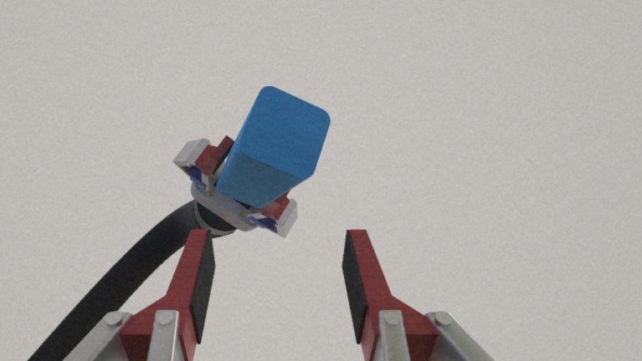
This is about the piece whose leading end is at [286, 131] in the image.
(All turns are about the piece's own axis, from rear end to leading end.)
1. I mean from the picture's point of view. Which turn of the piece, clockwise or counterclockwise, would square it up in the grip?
clockwise
